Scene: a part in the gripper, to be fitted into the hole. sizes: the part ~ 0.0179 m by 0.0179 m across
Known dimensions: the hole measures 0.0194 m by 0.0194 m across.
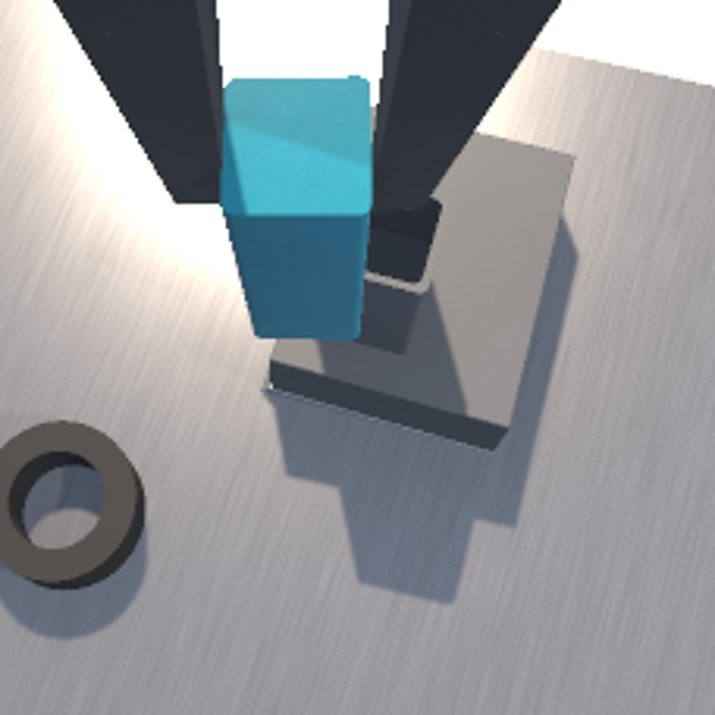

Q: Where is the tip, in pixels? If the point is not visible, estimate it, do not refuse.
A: (307, 288)

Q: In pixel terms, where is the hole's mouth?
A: (385, 230)

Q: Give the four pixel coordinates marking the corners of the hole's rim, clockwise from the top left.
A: (351, 177), (444, 201), (420, 286), (325, 260)

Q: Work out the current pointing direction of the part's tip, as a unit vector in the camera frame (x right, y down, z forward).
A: [0.12, 0.26, 0.96]

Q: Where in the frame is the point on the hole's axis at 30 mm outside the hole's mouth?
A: (398, 160)

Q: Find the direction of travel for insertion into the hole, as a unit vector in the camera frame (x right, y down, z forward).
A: [0.07, 0.35, 0.93]

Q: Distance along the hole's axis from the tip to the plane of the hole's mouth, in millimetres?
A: 31 mm

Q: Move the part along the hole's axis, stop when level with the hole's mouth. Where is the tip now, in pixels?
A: (304, 347)

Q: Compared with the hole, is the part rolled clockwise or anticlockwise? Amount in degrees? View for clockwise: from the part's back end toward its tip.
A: anticlockwise, 15°

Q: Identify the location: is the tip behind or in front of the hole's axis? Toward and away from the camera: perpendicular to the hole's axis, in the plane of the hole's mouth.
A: in front

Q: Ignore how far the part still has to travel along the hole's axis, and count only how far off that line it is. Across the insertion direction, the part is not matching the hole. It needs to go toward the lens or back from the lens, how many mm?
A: Back from the lens, 27 mm.

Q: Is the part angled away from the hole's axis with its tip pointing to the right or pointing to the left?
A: right

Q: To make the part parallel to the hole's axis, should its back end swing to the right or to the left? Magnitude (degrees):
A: right, 2°

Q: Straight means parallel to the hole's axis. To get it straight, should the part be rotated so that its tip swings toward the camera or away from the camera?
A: Toward the camera

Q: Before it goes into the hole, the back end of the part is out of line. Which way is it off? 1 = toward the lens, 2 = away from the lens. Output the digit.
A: 1
